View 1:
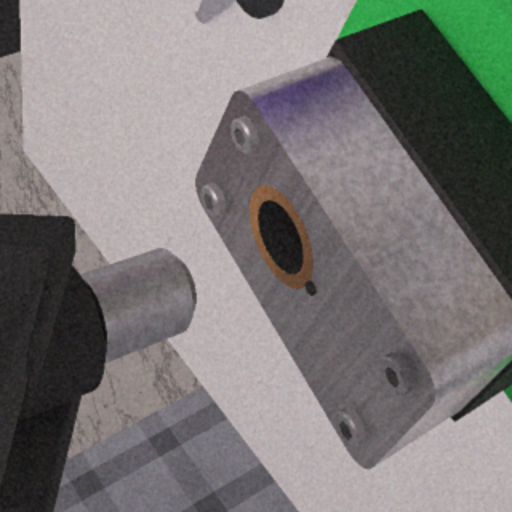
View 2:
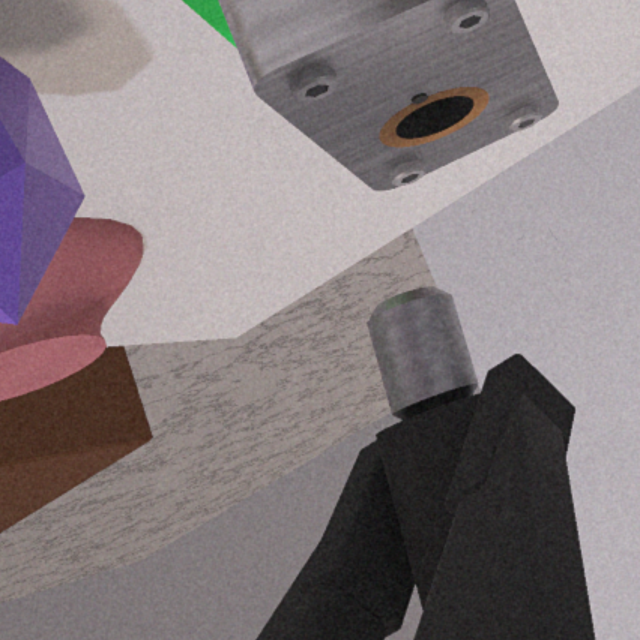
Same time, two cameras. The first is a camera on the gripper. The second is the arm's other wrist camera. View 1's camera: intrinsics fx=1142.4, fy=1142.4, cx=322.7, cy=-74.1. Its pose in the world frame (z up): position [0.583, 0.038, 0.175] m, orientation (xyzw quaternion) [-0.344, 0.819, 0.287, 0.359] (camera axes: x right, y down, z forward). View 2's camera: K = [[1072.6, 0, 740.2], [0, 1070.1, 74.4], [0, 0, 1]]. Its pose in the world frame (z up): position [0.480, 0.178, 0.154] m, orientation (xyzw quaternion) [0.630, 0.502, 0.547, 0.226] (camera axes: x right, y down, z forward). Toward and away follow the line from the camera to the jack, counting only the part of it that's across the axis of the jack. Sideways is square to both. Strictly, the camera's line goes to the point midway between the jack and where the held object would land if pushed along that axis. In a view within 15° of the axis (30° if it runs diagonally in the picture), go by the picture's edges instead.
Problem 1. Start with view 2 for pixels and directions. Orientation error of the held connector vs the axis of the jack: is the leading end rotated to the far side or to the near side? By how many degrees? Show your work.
Leading end at [406, 297]
10 mm back along its center line: [430, 378]
If it were straight, that would be at [438, 374]
The difference has a component of 1.0 px to the far side
At about 1.6 px/mm, that's 1.0 / 1.6 = 0.6 mm
Its tail end leans asin(0.6 / 10) = 3° that way, so its leading end points to the near side
Final answer: Near side, 3 degrees

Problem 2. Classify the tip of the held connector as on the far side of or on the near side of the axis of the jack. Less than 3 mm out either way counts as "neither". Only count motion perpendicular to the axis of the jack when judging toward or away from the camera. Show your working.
View 2: leading end at [406, 297], jack at [435, 117]
View 1: leading end at [180, 286], jack at [280, 237]
Let g be the gap along the axis, d the offset away from view 2's camera, and s the offset to the right in view 2
s ≈ -11.6 mm
In view 2 it looks 18.4 mm out along the axis: 0.92 g + 0.38 d + 0.02 s = 18.4
In view 1 it looks 0.2 mm across the axis (down is positive): -0.98 d + 0.17 s = 0.2
Solving: g = 21.2 mm, d = -2.2 mm
Final answer: neither

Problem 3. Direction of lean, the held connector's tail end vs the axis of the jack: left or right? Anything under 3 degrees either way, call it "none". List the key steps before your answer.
Leading end at [406, 297]
10 mm back along its center line: [430, 378]
If it were straight, that would be at [438, 374]
The difference has a component of 9.7 px left
At about 9.15 px/mm, that's 9.7 / 9.15 = 1.1 mm
Its tail end leans asin(1.1 / 10) = 6° that way, so its leading end points right
Final answer: Left
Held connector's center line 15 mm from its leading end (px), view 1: [64, 328]
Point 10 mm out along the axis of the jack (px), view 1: [219, 265]
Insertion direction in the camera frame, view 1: [0.79, -0.22, 0.58]
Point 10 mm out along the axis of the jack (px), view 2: [464, 183]
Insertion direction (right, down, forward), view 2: [-0.46, -0.83, 0.30]
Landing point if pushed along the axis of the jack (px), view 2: [344, 146]
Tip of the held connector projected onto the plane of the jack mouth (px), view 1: [320, 220]
